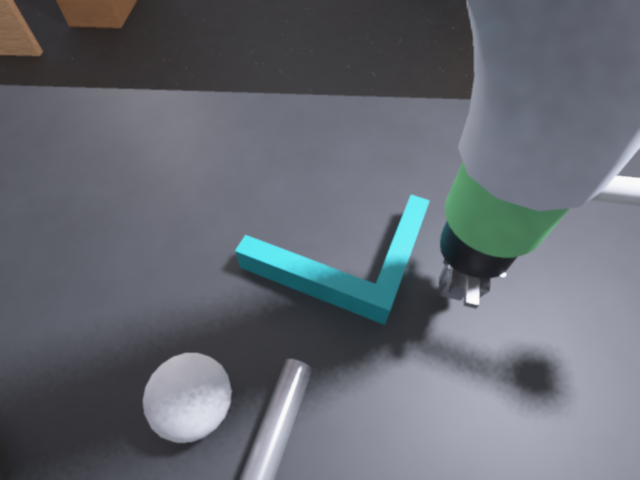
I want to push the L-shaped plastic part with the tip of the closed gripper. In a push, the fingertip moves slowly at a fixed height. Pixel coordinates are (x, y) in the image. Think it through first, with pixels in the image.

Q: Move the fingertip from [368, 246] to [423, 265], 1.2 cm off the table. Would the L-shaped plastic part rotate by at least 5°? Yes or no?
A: Center of mass: [352, 265]
Looking along the push, its line passes 2.5 cm left of the center of mass.
Pushing on the left turns it clockwise.
Answer: Yes
